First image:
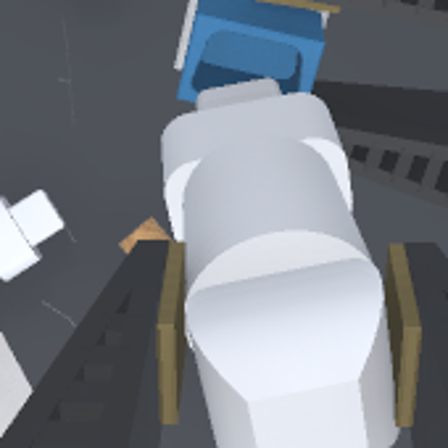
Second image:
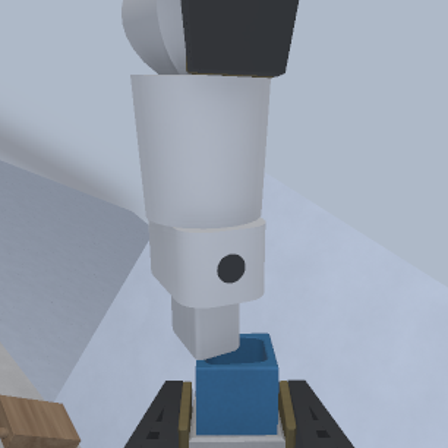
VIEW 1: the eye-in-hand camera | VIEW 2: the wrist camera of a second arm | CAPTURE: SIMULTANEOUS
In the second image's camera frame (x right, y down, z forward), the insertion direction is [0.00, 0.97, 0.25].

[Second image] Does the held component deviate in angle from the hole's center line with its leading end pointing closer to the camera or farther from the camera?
Farther

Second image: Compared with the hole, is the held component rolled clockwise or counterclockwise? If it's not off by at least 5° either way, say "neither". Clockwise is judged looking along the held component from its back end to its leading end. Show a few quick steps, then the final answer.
Across its leading end, its midline runs from (184, 344) to (227, 336)
Matched to the hole, that would run from (182, 340) to (229, 340)
So it's rolled about 22° counterclockwise
So: Counterclockwise

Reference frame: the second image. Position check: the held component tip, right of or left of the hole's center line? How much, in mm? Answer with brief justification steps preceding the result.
Leading end at (206, 340), hole at (235, 348)
Gap along the axis ≈ 1.9 mm
Pushed straight in, it lands at (206, 348)
Its miss has a component of 29.5 px left
Scale that way ≈ 4.55 px/mm
Offset = 29.5 / 4.55 = 6.5 mm
So: 6.5 mm left

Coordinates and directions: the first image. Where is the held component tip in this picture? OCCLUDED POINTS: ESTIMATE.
(240, 109)

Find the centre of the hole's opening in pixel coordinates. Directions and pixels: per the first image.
(249, 72)

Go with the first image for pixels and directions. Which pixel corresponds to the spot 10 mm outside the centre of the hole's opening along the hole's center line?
(248, 97)

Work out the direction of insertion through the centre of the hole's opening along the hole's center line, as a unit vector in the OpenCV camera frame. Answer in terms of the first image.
[0.01, -0.43, 0.90]

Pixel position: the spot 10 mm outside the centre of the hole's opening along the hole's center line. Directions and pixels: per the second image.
(235, 304)

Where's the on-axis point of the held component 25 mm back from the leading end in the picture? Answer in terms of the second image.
(203, 229)

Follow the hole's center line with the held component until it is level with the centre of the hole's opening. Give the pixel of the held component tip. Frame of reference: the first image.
(240, 104)
